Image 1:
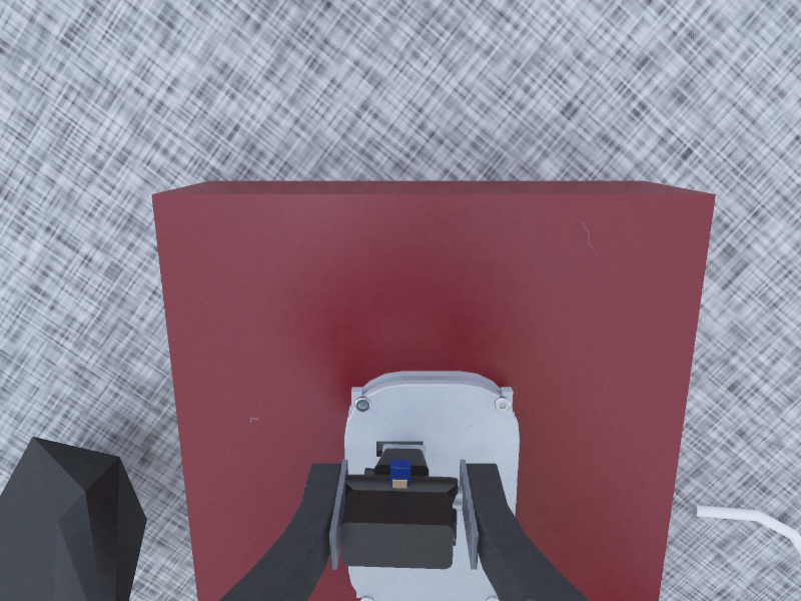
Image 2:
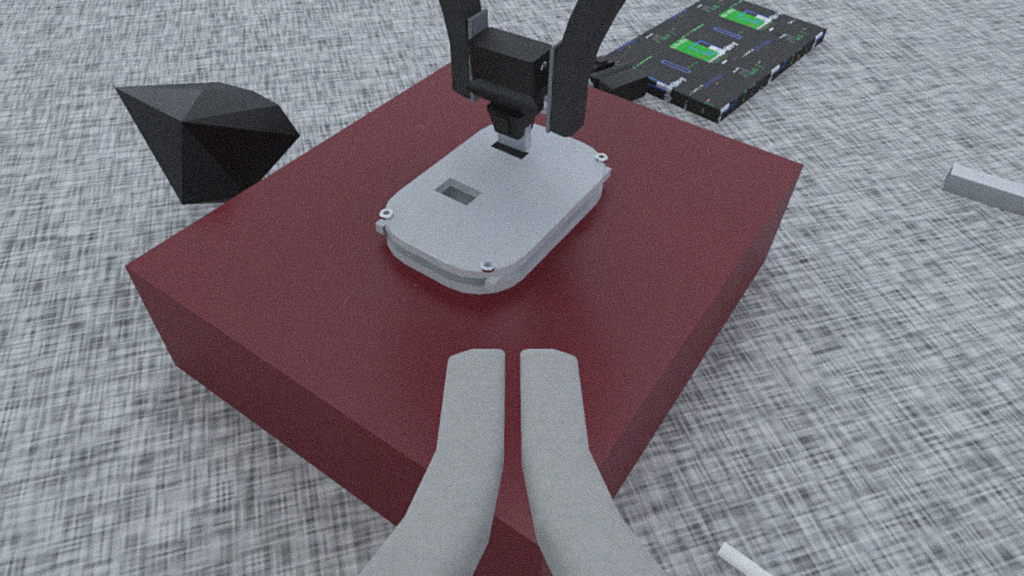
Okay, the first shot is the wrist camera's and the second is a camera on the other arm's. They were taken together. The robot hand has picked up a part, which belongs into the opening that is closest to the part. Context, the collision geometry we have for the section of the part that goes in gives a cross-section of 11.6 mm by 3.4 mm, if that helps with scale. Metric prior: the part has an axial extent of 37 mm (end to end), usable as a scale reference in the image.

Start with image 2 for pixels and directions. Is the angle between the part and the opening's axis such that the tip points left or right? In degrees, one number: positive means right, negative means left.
4

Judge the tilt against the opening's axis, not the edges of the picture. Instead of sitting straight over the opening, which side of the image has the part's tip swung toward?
Right

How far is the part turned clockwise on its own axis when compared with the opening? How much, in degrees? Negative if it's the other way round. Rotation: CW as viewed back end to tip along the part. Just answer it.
0

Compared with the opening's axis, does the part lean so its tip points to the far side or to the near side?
Far side

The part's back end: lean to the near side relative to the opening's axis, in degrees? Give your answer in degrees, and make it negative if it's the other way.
2
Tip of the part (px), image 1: x=404, y=449
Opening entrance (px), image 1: x=399, y=449
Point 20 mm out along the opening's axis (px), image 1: x=399, y=489
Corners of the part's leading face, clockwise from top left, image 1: x=384, y=444, x=424, y=445, x=424, y=455, x=384, y=454
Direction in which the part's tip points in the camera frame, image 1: [0.05, -0.34, 0.94]
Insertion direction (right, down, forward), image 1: [0.00, -0.27, 0.96]
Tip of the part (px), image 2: x=514, y=144
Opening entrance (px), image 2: x=509, y=149
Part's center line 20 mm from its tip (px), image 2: x=512, y=93
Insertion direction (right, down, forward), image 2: [-0.03, 0.70, 0.72]
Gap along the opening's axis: 2.0 mm
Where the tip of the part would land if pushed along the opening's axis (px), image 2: x=514, y=149
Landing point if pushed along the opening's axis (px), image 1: x=404, y=446

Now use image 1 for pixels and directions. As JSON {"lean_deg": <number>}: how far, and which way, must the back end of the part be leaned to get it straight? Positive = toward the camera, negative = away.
{"lean_deg": 4}

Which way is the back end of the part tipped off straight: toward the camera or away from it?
The back end is tipped away from the camera.

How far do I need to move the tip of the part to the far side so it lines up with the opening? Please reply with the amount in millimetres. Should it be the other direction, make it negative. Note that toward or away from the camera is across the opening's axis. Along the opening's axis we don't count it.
0.9
